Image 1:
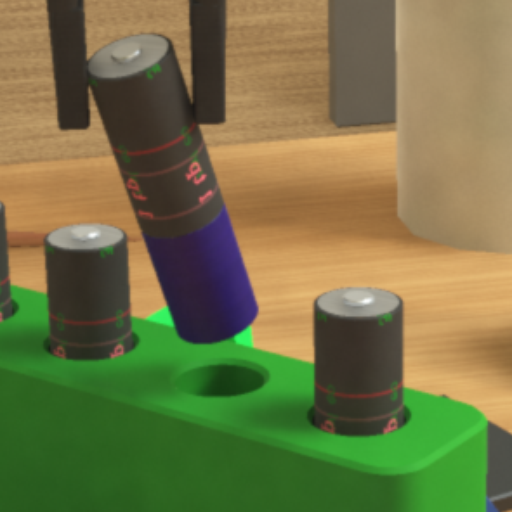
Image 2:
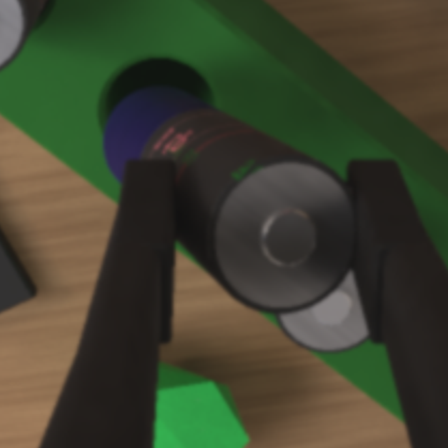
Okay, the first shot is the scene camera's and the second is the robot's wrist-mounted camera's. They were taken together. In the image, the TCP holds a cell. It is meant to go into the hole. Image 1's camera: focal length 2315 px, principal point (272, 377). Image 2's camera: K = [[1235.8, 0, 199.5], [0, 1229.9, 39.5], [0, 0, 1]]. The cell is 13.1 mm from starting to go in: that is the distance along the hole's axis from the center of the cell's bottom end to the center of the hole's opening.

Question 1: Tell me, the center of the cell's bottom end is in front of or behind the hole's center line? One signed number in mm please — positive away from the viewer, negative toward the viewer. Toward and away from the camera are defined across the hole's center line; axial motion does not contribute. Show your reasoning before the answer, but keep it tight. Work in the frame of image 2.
Image 2: tip at (158, 141), hole at (160, 112)
Image 1: tip at (217, 319), hole at (219, 377)
Let g be the gap along the axis, d the offset away from image 2's camera, and s the offset to the right in image 2
s ≈ 0.1 mm
In image 2 it looks 4.7 mm out along the axis: 0.33 g + 0.94 d = 4.7
In image 1 it looks 12.2 mm out along the axis: 0.92 g + 0.39 d + 0.02 s = 12.2
Solving: g = 13.1 mm, d = 0.4 mm
=> 0.4
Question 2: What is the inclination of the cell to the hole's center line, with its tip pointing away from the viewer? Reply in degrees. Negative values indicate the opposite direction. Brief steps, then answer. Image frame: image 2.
Tip at (158, 141)
50 mm back along its center line: (247, 206)
If it were straight, that would be at (144, 284)
The difference has a component of 77.5 px toward the viewer
At about 7.39 px/mm, that's 77.5 / 7.39 = 10.5 mm
Its rear end leans asin(10.5 / 50) = 12° that way, so its tip points away from the viewer
=> 12
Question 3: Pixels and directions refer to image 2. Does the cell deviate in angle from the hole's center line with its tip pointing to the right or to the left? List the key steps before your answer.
Tip at (158, 141)
50 mm back along its center line: (247, 206)
If it were straight, that would be at (144, 284)
The difference has a component of 94.7 px to the right
At about 8.11 px/mm, that's 94.7 / 8.11 = 11.7 mm
Its rear end leans asin(11.7 / 50) = 14° that way, so its tip points to the left
=> Left
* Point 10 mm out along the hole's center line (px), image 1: (218, 334)
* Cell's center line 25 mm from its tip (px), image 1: (184, 223)
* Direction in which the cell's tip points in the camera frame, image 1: [0.26, 0.79, 0.56]
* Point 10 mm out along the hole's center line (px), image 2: (158, 132)
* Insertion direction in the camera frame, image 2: [0.00, -0.28, 0.96]
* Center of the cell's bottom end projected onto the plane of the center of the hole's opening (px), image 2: (160, 114)
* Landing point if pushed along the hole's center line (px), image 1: (219, 376)
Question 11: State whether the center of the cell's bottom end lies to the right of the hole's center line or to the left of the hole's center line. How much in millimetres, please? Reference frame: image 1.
Left, 0.1 mm
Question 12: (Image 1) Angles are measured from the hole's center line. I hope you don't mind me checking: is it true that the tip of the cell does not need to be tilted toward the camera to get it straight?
No
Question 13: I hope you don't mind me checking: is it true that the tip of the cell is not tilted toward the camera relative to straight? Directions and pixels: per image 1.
Yes
